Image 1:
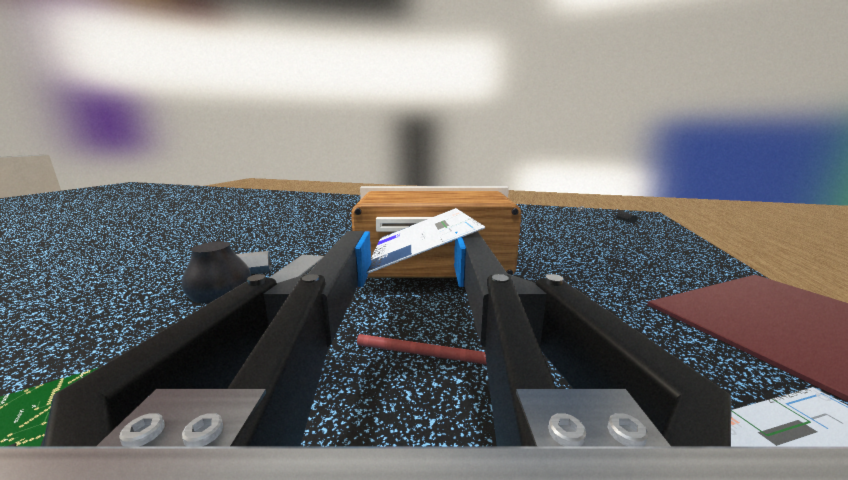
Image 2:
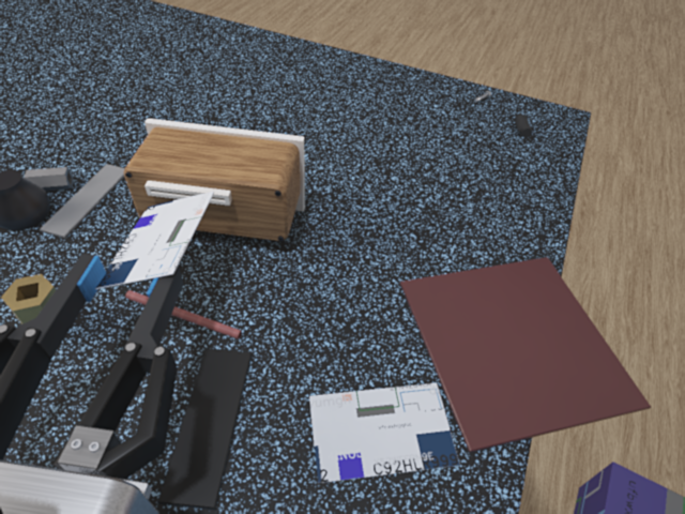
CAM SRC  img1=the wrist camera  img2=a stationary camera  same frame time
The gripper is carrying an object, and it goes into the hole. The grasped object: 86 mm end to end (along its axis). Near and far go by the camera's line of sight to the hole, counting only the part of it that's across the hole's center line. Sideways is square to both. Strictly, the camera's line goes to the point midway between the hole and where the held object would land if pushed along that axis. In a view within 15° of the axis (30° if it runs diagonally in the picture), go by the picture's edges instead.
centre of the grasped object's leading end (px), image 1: (418, 223)
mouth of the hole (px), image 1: (420, 225)
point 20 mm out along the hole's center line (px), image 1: (420, 233)
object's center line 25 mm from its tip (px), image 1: (419, 229)
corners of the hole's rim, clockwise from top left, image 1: (381, 223), (459, 223), (459, 226), (381, 226)
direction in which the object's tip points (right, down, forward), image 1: [-0.04, -0.18, 0.98]
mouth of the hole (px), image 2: (187, 195)
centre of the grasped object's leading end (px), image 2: (180, 199)
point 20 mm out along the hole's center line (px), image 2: (177, 213)
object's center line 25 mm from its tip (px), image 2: (168, 220)
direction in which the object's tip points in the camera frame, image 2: [0.08, -0.64, 0.76]
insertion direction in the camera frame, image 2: [0.13, -0.73, 0.67]
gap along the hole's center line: 9 mm
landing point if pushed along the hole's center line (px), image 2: (185, 191)
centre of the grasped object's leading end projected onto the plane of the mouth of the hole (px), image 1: (418, 220)
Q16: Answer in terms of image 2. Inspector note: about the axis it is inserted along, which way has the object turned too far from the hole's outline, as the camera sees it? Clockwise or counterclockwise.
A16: counterclockwise
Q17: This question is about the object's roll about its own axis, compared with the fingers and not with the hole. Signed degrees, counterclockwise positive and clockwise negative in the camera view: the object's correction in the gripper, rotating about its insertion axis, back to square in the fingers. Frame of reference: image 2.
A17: -21°
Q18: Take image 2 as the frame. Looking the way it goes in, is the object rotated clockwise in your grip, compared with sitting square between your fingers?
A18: No
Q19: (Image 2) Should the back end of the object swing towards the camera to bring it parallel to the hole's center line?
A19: no
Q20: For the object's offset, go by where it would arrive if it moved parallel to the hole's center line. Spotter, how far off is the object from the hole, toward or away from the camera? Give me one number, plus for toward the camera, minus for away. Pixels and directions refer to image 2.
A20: +3 mm
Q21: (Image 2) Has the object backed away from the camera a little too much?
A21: No
